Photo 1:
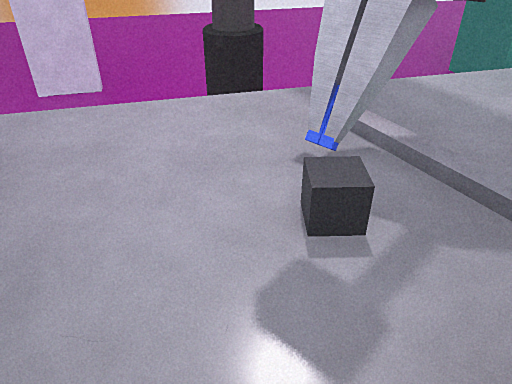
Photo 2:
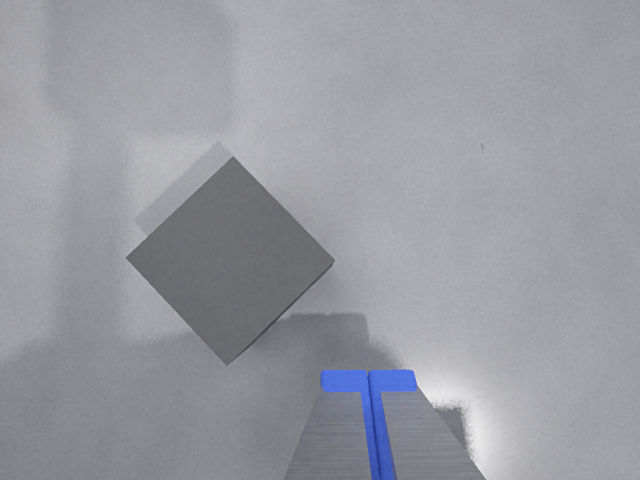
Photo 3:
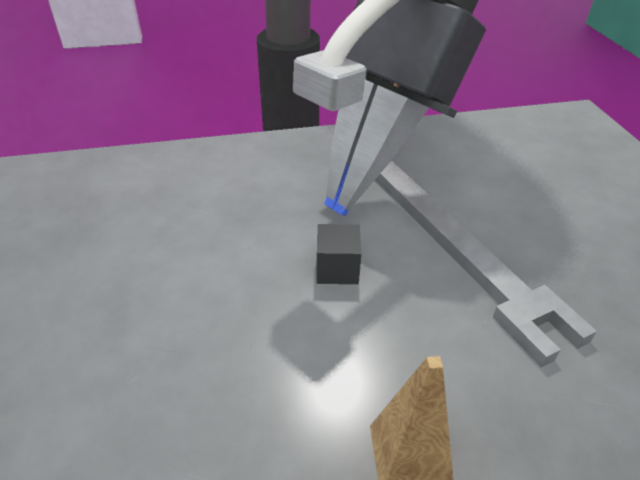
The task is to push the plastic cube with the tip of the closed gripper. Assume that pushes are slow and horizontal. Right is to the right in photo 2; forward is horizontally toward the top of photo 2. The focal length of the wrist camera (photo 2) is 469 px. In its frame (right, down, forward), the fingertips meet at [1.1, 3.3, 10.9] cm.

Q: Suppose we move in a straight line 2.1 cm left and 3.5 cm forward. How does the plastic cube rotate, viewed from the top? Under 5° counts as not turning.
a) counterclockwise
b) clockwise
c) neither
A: a

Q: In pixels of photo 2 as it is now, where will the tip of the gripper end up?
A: [278, 231]

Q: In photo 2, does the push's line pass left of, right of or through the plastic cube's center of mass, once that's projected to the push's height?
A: Right of it

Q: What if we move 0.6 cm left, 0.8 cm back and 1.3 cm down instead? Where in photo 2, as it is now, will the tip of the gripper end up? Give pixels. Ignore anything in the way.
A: [340, 403]

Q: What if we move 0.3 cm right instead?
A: [380, 381]
